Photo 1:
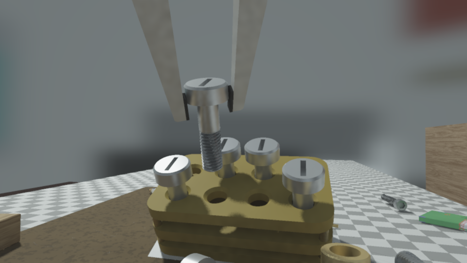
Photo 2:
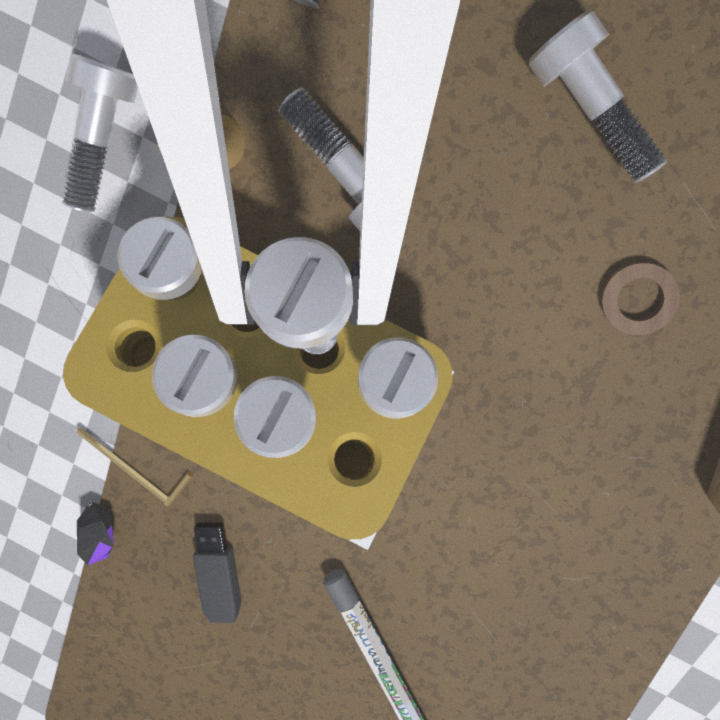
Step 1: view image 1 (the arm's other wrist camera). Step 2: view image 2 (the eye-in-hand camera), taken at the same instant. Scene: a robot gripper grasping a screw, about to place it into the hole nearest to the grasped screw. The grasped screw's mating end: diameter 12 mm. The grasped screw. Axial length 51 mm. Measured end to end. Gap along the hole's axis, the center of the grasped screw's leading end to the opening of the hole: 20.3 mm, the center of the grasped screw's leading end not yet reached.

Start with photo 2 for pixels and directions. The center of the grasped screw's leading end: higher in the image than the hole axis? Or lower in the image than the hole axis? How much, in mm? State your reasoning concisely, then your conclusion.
Leading end at [317, 334], hole at [318, 348]
Gap along the axis ≈ 20.3 mm
Pushed straight in, it lands at [318, 346]
Its miss has a component of 1.1 px up in the image
Scale that way ≈ 3.1 px/mm
Offset = 1.1 / 3.1 = 0.4 mm
Final answer: 0.4 mm higher
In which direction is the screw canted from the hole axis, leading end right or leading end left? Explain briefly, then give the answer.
Leading end at [317, 334]
50 mm back along its center line: [298, 288]
If it were straight, that would be at [311, 288]
The difference has a component of 13.8 px left
At about 4.76 px/mm, that's 13.8 / 4.76 = 2.9 mm
Its rear end leans asin(2.9 / 50) = 3° that way, so its leading end points right
Final answer: Right
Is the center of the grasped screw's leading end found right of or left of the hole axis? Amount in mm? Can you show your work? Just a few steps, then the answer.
Leading end at [317, 334], hole at [318, 348]
Gap along the axis ≈ 20.3 mm
Pushed straight in, it lands at [318, 346]
Its miss has a component of 0.4 px left
Scale that way ≈ 3.16 px/mm
Offset = 0.4 / 3.16 = 0.1 mm
Final answer: 0.1 mm left
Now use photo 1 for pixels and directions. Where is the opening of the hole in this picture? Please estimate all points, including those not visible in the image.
[216, 194]
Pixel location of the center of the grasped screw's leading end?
[212, 167]
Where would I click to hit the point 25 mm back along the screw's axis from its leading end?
[209, 128]
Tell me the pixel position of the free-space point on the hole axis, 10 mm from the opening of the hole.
[214, 181]
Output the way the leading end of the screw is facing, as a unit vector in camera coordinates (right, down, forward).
[0.04, 0.91, 0.41]
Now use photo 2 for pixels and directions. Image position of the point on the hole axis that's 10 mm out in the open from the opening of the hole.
[318, 342]
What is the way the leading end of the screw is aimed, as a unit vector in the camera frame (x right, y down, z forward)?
[0.01, 0.16, 0.99]
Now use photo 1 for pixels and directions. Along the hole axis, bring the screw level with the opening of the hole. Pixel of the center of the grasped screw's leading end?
[217, 195]
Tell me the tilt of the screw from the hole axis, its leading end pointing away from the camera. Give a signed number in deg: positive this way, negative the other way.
0
